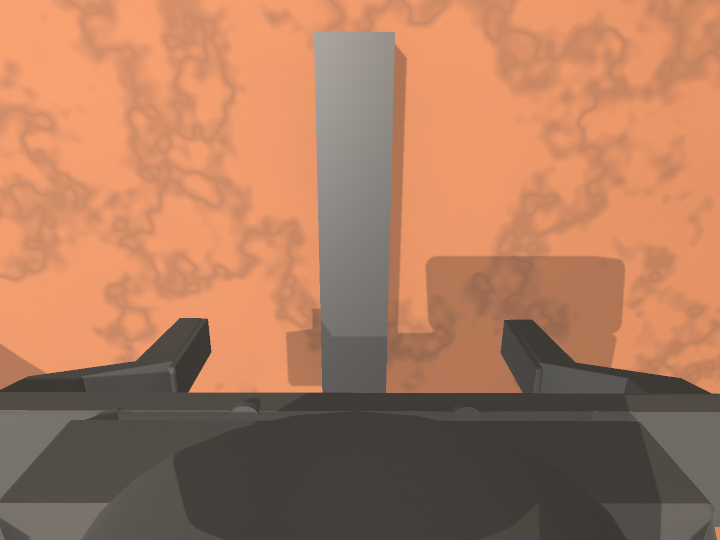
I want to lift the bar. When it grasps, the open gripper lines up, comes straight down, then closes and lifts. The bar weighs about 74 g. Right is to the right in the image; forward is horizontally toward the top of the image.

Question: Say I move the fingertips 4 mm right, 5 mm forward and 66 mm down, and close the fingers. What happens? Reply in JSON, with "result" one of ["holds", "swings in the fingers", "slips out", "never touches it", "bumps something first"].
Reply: {"result": "never touches it"}

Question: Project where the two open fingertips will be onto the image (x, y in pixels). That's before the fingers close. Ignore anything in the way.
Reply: (267, 244) and (464, 245)

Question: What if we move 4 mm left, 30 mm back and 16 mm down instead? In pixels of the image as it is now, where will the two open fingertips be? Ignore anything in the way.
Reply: (220, 401) and (464, 401)

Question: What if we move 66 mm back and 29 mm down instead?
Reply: (252, 466) and (461, 466)
